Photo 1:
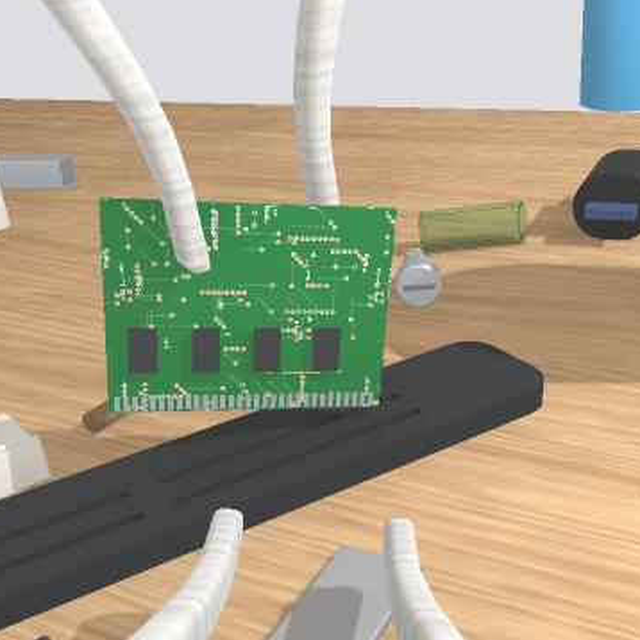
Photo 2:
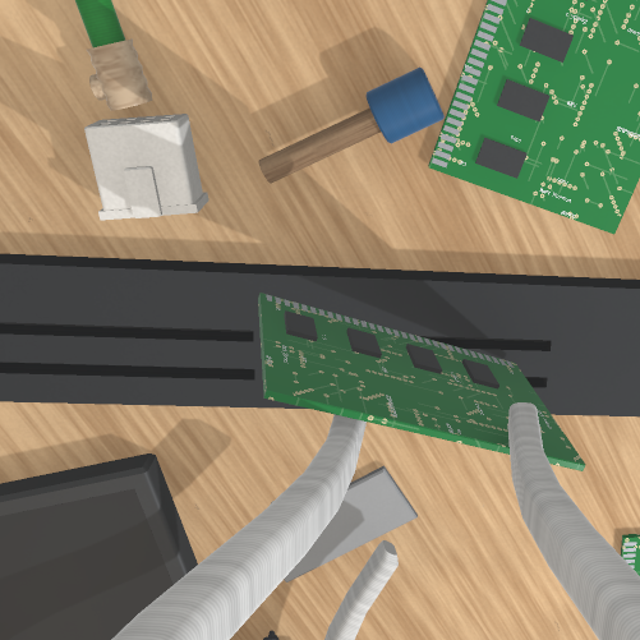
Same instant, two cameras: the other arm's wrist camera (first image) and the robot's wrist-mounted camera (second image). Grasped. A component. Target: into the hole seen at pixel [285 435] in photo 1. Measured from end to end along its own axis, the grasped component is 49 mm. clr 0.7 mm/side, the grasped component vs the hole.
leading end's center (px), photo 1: (248, 408)
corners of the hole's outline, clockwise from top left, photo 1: (155, 479), (394, 392), (401, 396), (159, 485)
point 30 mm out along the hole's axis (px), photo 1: (269, 321)
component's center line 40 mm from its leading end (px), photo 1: (252, 242)
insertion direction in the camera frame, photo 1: [0.07, 0.86, 0.50]
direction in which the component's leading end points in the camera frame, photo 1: [-0.08, 0.90, 0.42]
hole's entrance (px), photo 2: (419, 341)
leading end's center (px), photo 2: (394, 332)
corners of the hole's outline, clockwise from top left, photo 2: (284, 331), (551, 340), (550, 351), (284, 342)
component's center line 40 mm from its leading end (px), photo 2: (427, 412)
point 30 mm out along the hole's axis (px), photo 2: (421, 396)
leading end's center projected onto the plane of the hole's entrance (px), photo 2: (394, 320)
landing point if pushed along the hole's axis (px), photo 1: (252, 435)
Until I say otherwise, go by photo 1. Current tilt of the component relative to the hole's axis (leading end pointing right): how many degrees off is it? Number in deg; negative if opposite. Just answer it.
-10
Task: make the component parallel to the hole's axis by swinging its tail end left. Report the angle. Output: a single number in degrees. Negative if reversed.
10
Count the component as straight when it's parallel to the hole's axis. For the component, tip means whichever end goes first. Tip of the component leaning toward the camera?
Yes
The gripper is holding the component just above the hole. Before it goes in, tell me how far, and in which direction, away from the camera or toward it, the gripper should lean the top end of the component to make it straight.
4 degrees, toward the camera
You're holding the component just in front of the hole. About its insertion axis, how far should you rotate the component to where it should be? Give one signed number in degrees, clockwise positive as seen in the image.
-18°
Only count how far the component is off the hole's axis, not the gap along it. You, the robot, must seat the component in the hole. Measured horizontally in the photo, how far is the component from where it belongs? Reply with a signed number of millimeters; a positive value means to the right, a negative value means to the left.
-8 mm
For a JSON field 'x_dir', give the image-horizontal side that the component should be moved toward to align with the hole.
right
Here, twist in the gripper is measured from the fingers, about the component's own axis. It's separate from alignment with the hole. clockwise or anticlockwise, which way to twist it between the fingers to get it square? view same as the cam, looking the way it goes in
anticlockwise
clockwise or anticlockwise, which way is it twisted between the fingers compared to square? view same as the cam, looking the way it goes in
clockwise
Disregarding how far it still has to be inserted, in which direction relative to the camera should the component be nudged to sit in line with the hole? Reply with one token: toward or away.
toward
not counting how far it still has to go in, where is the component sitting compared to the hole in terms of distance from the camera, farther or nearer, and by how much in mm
farther, 3 mm
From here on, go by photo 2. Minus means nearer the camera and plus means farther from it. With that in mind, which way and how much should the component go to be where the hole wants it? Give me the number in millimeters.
+6 mm
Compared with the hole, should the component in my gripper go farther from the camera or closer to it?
It should go farther from the camera.
